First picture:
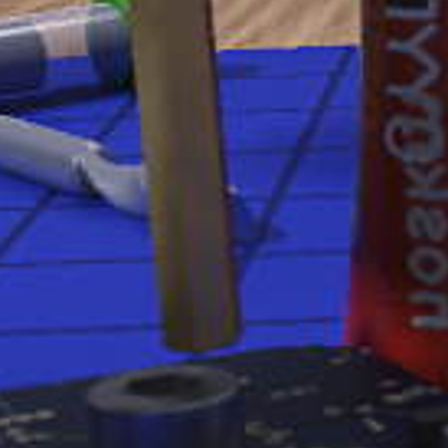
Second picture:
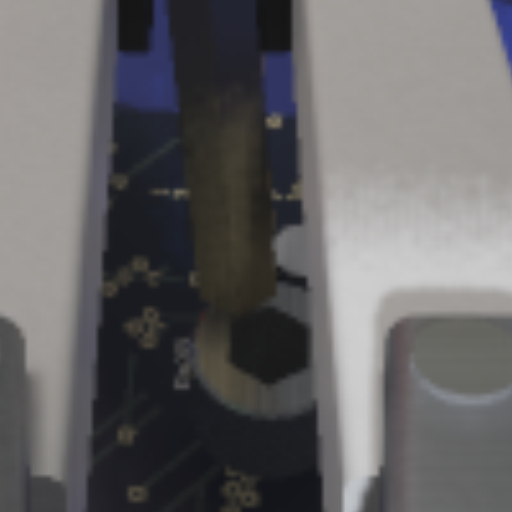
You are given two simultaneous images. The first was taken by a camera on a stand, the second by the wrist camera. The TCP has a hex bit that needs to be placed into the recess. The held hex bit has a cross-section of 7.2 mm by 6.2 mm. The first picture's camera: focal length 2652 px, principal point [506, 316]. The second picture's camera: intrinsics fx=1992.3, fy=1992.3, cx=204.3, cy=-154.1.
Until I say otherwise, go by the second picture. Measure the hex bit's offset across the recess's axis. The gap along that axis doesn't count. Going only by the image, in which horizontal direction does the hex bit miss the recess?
Leftward
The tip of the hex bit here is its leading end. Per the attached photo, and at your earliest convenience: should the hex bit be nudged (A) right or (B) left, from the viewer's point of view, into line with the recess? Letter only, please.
A
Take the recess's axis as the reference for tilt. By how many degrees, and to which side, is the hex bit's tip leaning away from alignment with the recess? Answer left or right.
4 degrees, right
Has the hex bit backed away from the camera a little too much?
Yes
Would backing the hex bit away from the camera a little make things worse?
Yes
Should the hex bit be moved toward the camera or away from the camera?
toward the camera
